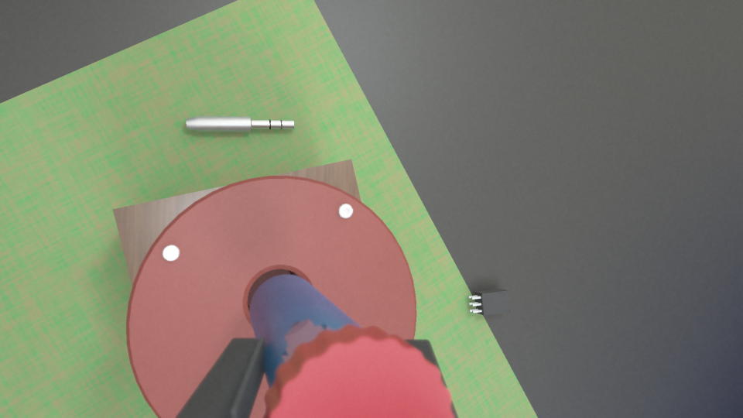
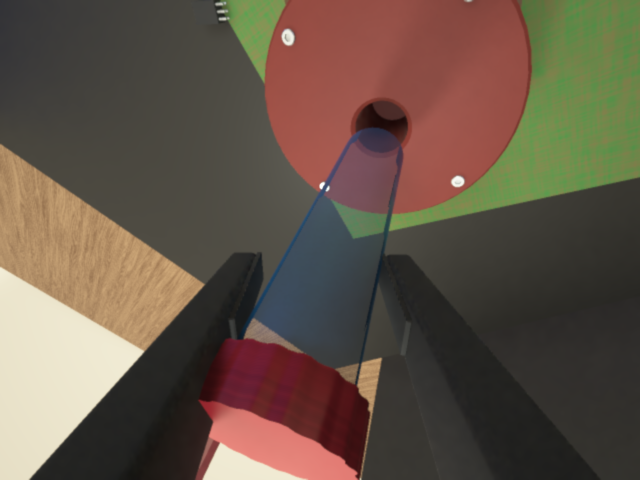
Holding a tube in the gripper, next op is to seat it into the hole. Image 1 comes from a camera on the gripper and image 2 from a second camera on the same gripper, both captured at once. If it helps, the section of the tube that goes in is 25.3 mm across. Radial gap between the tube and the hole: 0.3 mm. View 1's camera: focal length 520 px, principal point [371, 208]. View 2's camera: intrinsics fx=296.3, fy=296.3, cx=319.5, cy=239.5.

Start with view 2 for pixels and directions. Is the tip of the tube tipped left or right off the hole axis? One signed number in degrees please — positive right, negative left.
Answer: -0.4

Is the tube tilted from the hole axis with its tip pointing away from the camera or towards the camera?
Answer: Away

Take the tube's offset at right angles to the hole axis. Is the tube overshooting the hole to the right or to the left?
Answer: right

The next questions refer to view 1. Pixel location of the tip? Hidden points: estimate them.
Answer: [284, 308]

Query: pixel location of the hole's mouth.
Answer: [279, 300]

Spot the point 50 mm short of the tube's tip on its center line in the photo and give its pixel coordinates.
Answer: [306, 342]

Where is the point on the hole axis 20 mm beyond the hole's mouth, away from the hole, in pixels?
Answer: [286, 308]

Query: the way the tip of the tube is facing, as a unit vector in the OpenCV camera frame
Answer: [-0.28, 0.00, 0.96]

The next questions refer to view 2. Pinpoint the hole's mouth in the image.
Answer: [380, 129]

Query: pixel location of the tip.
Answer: [373, 156]

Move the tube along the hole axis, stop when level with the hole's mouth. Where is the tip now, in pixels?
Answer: [382, 132]

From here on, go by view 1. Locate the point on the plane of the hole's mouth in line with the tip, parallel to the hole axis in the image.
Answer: [276, 298]

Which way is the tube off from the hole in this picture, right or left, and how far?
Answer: Left, 1.3 mm

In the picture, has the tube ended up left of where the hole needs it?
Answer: Yes

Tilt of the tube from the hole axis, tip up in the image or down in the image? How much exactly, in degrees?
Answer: Up, 1.4 degrees

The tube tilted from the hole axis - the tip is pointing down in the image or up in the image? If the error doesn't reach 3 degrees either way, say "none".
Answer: none
